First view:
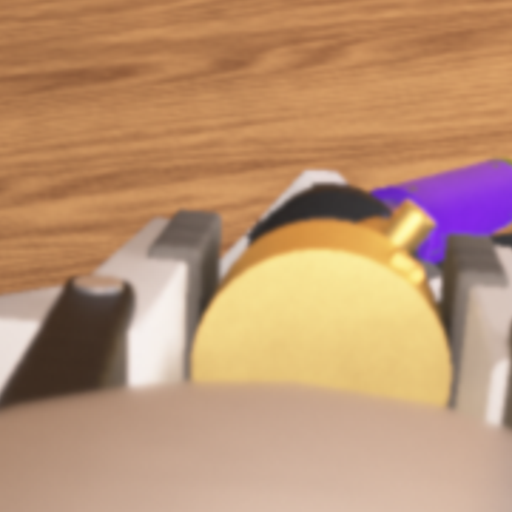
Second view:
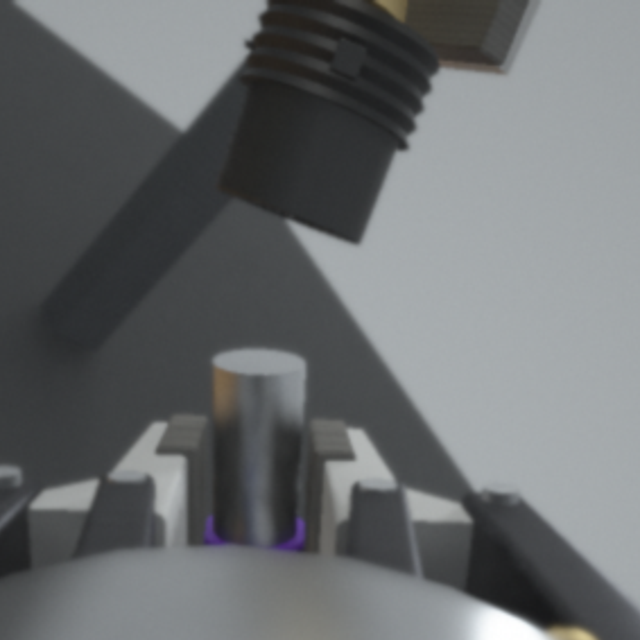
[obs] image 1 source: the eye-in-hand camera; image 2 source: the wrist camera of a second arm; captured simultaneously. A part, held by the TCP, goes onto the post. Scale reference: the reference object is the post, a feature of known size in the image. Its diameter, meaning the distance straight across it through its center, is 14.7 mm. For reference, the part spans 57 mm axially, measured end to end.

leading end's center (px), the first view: (334, 256)
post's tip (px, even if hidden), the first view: (337, 253)
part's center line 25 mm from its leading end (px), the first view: (329, 299)
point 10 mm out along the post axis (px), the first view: (317, 261)
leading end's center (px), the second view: (288, 217)
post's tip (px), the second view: (259, 361)
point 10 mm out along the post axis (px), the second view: (261, 297)
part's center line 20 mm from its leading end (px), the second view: (335, 83)
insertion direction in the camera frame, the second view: [-0.04, 0.89, 0.45]
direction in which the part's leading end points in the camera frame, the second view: [-0.35, 0.89, 0.29]
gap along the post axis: 2.1 cm
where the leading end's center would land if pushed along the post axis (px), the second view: (282, 350)
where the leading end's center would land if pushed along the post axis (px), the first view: (375, 240)
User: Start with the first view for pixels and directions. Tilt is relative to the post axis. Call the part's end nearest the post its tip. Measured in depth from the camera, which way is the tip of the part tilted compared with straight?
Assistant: Away from the camera
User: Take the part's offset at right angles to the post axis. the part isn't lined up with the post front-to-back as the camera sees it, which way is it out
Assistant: forward, toward the camera
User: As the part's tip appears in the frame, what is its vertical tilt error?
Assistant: Tip tilted up
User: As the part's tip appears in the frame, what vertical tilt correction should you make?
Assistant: Tip tilted down
